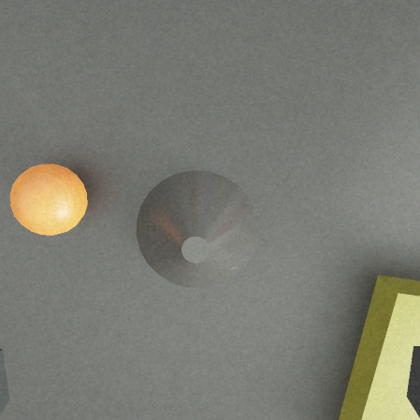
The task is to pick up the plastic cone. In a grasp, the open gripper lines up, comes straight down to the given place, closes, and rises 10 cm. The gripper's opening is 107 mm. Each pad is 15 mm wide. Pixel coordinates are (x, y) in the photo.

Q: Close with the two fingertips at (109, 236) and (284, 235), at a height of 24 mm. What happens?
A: It slips out of the fingers as they lift.
